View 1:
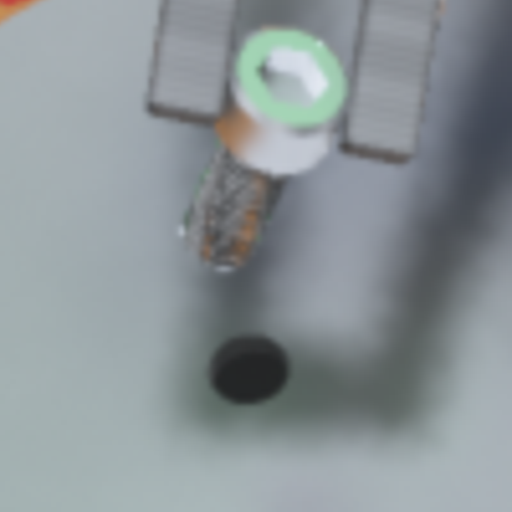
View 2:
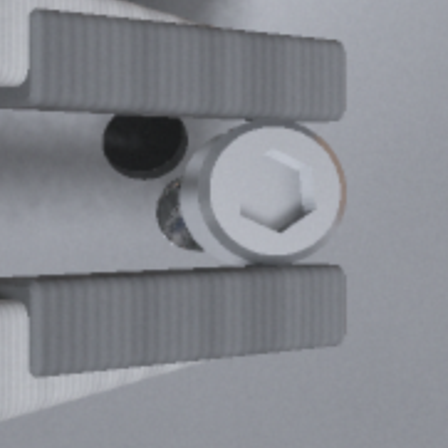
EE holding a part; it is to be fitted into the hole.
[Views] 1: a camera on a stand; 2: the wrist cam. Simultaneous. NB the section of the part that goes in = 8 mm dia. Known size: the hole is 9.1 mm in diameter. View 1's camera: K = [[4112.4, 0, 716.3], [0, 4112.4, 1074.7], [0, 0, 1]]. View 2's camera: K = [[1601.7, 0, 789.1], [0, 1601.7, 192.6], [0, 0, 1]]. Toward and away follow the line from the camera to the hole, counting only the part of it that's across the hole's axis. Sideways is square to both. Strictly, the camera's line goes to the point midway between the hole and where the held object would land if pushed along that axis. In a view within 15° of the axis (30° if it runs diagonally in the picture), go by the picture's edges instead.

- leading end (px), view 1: (218, 236)
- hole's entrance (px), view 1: (249, 369)
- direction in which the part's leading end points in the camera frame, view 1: [-0.35, 0.34, 0.88]
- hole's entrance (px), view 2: (145, 141)
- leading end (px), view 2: (196, 212)
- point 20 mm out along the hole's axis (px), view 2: (177, 195)
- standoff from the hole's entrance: 2.63 cm
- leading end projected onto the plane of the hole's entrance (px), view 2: (152, 140)
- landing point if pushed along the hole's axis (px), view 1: (250, 375)
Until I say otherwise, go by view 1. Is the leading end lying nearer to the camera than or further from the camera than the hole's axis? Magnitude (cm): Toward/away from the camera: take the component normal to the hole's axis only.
nearer, 0.08 cm
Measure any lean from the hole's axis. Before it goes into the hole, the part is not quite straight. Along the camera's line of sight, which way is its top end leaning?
Toward the camera
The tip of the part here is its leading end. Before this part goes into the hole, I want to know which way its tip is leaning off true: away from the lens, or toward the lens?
Away from the lens
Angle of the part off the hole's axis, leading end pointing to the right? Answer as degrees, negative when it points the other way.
-20
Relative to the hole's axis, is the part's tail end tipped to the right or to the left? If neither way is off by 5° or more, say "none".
right
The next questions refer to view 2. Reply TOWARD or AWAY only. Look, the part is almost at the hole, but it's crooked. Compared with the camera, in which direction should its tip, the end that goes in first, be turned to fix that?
TOWARD
